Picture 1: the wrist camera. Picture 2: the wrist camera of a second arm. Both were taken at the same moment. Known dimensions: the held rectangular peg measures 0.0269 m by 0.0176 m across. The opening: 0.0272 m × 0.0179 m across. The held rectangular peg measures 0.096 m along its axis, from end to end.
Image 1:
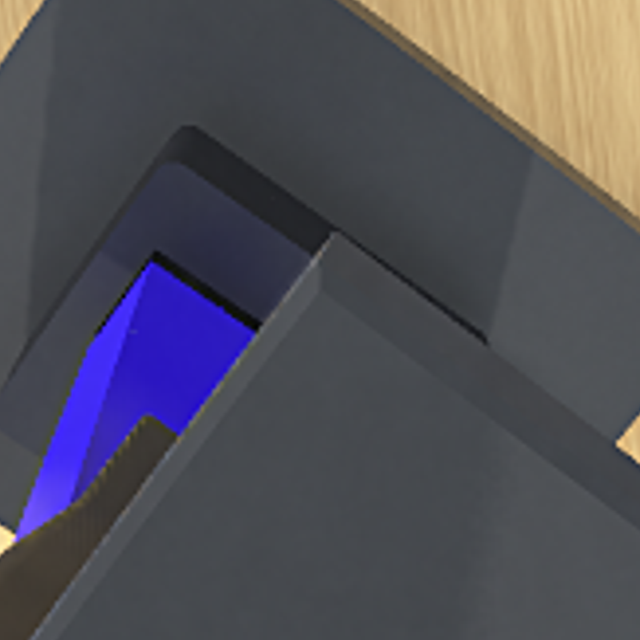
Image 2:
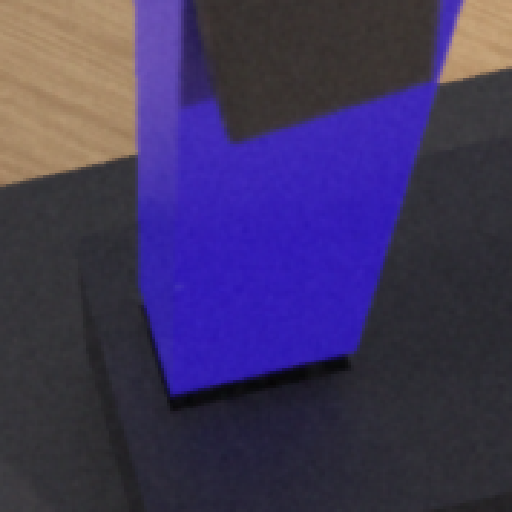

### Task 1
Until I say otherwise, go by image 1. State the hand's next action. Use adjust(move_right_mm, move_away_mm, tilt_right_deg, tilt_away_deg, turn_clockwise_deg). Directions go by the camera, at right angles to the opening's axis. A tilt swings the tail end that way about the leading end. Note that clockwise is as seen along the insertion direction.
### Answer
adjust(0.1, 0.0, 0, 0, 0)
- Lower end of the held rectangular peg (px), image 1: [189, 352]
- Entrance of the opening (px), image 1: [192, 339]
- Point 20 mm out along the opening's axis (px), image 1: [184, 383]
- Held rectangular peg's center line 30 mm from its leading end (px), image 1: [174, 425]
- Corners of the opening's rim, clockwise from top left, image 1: [155, 248], [292, 344], [229, 427], [93, 335]
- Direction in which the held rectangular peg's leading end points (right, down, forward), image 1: [-0.12, -0.34, 0.93]
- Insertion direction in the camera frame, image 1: [-0.12, -0.33, 0.94]
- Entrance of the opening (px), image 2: [244, 336]
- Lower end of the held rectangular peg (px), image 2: [246, 318]
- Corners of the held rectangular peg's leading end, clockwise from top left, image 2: [140, 287], [319, 244], [355, 351], [171, 395]
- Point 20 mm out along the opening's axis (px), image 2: [253, 271]
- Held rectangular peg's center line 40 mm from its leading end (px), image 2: [267, 166]
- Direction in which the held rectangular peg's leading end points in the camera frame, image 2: [0.04, 0.35, 0.94]
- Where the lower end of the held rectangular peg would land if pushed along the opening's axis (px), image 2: [244, 337]
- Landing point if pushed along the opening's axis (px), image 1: [192, 340]
